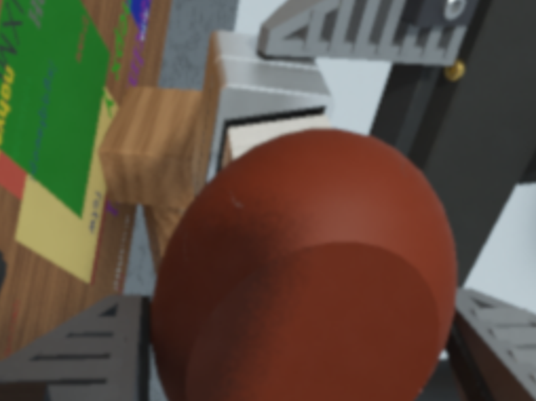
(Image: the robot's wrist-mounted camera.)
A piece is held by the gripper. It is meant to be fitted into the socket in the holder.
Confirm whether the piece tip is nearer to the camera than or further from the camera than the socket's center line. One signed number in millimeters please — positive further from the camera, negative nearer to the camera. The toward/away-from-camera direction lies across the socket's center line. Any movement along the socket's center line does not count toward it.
-6
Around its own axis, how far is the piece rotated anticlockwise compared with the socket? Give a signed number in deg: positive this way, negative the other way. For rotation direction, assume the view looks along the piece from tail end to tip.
0
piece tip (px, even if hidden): (263,177)
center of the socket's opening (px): (261,172)
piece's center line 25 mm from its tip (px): (279,250)
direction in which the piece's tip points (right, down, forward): [-0.04, -0.69, 0.73]
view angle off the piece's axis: 30°
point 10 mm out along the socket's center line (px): (267,196)
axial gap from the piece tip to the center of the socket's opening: 12 mm
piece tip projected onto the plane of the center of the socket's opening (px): (256,148)
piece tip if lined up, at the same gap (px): (268,202)
